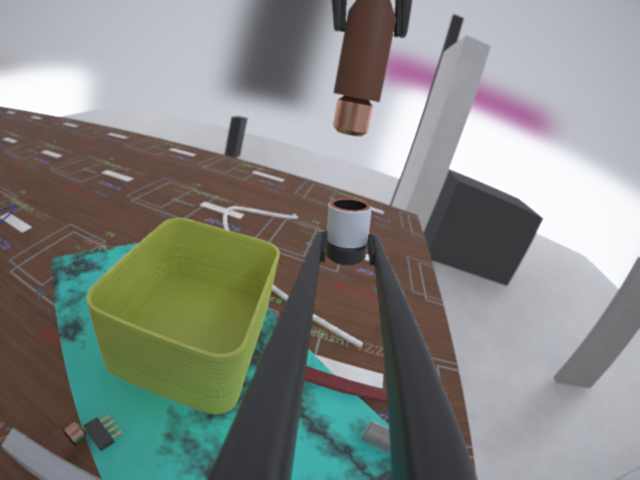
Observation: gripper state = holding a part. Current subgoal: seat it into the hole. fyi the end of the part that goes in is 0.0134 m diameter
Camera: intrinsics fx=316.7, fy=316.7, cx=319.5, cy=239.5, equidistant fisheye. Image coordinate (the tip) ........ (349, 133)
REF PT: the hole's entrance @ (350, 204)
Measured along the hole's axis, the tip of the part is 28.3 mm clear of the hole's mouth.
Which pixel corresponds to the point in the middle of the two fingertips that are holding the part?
(370, 33)

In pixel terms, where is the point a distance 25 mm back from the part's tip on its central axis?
(361, 69)

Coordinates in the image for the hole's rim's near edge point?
(349, 210)

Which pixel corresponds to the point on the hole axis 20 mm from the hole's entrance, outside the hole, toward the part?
(353, 155)

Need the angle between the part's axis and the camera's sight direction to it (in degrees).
83.1

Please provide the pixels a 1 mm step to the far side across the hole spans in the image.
0.8

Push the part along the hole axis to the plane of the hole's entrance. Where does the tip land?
(344, 204)

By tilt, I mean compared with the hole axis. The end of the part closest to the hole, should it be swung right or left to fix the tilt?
It should be swung right.

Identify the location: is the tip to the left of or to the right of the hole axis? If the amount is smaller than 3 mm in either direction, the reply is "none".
none

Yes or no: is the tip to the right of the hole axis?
no

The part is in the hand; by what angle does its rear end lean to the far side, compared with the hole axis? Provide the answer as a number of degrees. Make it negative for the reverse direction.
-1.3

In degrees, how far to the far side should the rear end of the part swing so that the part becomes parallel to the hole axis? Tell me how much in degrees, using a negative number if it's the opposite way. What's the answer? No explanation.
1.3

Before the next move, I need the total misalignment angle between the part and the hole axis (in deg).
7.3
